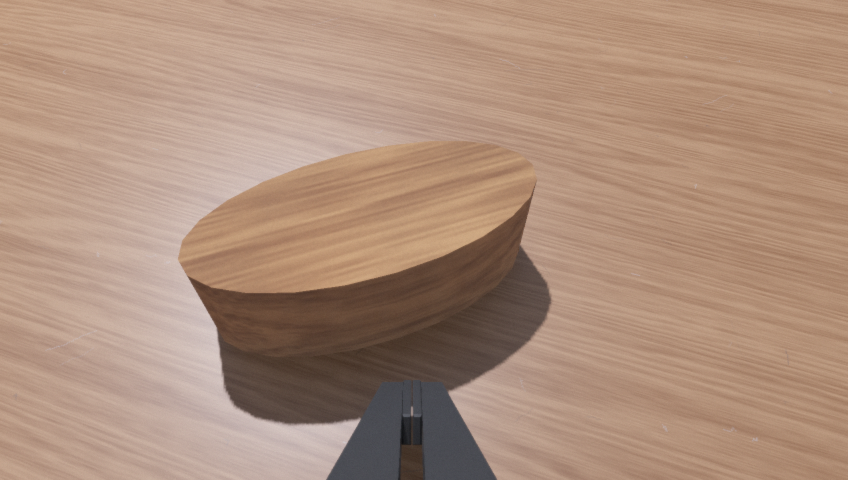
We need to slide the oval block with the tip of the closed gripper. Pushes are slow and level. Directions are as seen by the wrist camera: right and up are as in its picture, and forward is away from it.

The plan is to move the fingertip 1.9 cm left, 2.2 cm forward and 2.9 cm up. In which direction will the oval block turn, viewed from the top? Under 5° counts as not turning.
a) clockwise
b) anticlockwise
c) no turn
a
